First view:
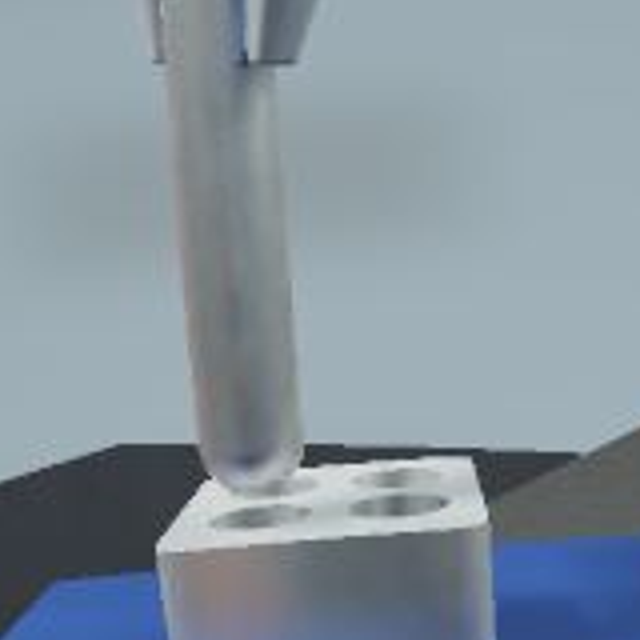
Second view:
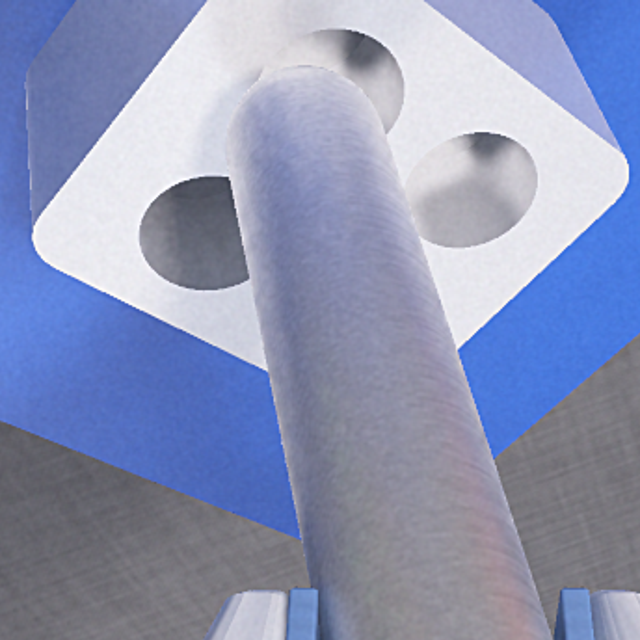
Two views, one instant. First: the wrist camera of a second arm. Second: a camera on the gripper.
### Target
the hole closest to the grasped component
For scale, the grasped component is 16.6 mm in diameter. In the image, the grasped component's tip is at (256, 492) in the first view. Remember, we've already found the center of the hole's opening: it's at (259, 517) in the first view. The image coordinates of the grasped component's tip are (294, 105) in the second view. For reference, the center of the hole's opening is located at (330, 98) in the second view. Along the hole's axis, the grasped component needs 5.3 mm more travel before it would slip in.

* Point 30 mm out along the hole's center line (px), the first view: (240, 335)
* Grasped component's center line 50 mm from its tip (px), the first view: (227, 175)
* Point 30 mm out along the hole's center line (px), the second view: (381, 269)
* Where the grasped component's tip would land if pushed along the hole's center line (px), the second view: (287, 78)
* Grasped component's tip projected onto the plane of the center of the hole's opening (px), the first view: (260, 524)
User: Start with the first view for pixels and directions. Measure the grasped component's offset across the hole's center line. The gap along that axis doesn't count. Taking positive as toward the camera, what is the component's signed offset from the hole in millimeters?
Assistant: +6 mm
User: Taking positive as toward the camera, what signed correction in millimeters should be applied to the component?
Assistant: -6 mm
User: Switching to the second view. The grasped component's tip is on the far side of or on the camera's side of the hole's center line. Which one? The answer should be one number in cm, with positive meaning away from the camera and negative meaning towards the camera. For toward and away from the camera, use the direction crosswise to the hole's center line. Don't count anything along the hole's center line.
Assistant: -0.4
